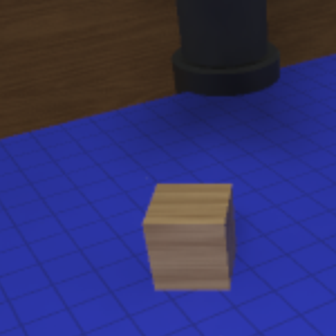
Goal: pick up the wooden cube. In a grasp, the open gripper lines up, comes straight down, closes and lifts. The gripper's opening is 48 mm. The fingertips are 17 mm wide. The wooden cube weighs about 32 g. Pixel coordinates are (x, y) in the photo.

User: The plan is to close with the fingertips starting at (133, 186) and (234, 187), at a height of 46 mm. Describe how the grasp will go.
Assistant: The fingers miss it, and close on air.
